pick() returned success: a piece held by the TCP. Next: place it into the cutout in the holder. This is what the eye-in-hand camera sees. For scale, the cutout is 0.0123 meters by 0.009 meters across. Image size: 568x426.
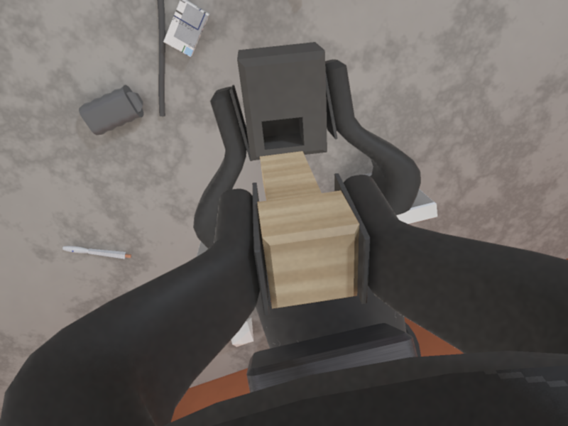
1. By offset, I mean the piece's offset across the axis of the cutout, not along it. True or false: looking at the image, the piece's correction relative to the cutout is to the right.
True

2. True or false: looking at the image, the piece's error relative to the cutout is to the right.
False

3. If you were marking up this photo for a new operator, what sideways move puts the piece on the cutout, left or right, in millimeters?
Right, 2.2 mm

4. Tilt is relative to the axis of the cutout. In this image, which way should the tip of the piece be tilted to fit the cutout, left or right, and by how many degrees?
Right, 2 degrees

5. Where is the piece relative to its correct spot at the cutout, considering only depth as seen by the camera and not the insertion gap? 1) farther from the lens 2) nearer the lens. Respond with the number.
1

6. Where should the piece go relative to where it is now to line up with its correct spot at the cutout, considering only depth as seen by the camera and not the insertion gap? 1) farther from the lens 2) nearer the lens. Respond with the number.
2
